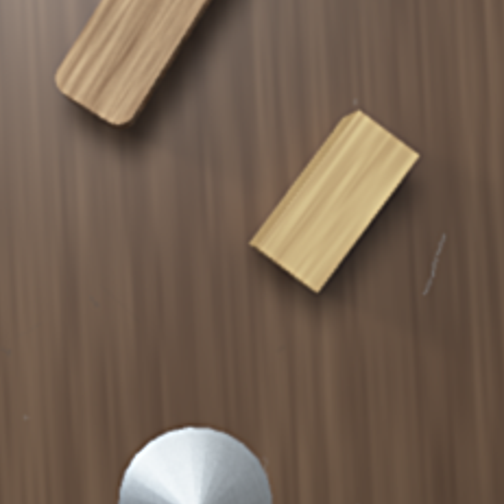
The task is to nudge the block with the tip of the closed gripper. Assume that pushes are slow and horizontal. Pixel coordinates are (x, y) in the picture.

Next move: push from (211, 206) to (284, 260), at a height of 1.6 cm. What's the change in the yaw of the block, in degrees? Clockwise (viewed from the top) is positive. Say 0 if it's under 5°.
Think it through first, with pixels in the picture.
In the picture, it goes mostly right.
The center of mass is at (330, 201).
The push's line passes below the center of mass.
Pushing right, below the center of mass, turns it counterclockwise.
Answer: -27
